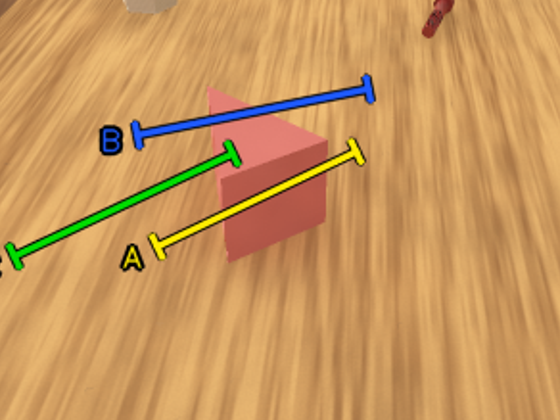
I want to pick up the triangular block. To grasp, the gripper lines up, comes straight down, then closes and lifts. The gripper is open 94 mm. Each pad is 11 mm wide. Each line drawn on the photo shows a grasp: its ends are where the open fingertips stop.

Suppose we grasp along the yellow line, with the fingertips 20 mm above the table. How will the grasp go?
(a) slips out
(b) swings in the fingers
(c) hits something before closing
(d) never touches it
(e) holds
e
